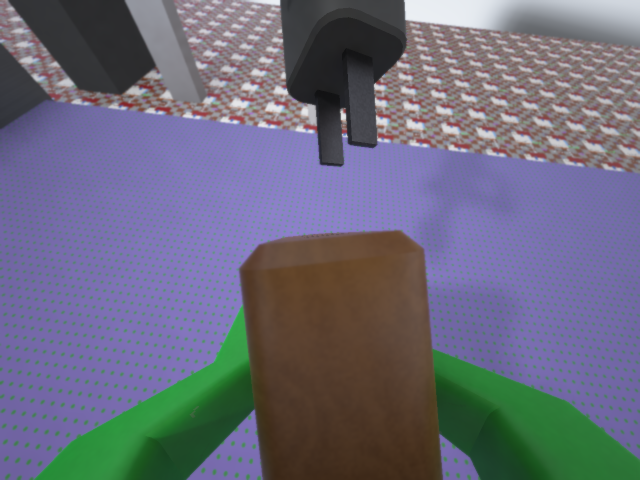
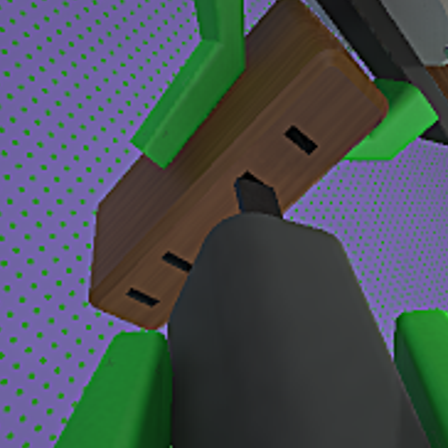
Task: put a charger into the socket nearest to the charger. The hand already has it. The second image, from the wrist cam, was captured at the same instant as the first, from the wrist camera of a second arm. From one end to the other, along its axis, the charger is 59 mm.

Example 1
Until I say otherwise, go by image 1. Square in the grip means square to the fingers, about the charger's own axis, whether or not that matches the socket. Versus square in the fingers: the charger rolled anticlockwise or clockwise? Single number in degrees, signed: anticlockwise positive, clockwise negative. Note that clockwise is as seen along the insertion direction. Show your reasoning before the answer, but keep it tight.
Across its tip, its midline runs from [333, 155] to [357, 158]
Square in the fingers, that would run from [338, 153] to [352, 160]
So it's rolled about 28° clockwise
=> -28

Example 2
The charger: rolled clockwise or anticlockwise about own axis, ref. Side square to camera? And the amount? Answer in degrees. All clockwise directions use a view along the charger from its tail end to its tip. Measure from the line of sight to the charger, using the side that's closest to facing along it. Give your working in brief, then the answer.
Across its tip, its midline runs from [333, 155] to [357, 158]
Square to the camera, that would run from [332, 158] to [359, 155]
So it's rolled about 34° anticlockwise
=> 34° anticlockwise

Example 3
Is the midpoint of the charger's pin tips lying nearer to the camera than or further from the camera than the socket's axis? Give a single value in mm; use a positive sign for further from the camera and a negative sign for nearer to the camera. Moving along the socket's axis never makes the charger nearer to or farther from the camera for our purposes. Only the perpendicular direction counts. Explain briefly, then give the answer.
Image 1: tip at [345, 157], socket at [321, 235]
Image 2: tip at [238, 215], socket at [278, 163]
Let g be the gap along the axis, d the offset away from image 1's camera, and s the offset to the right in image 1
s ≈ 6.7 mm
In image 1 it looks 17.1 mm out along the axis: 1.0 g + 0.02 d = 17.1
In image 2 it looks -9.3 mm across the axis (right is positive): -0.96 d - 0.28 s = -9.3
Solving: g = 16.9 mm, d = 7.7 mm
=> 7.7

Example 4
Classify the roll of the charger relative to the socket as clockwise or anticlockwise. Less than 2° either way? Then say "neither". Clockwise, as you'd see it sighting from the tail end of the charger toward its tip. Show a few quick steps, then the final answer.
Across its tip, its midline runs from [333, 155] to [357, 158]
Matched to the socket, that would run from [332, 157] to [359, 156]
So it's rolled about 20° anticlockwise
=> anticlockwise

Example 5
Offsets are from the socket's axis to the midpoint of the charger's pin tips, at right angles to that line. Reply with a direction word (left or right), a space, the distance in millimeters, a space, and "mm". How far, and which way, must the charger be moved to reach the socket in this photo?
left 6.7 mm

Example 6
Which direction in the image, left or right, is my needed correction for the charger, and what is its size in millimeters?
Left, 6.7 mm
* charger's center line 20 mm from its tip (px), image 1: [339, 66]
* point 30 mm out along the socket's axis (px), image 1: [305, 79]
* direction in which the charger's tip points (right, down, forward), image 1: [0.07, 1.00, 0.03]
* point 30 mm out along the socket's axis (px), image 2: [317, 265]
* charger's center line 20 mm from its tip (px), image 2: [256, 299]
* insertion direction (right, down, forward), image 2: [-0.21, -0.63, 0.75]
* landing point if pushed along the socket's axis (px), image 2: [225, 162]
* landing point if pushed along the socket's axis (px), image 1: [352, 231]
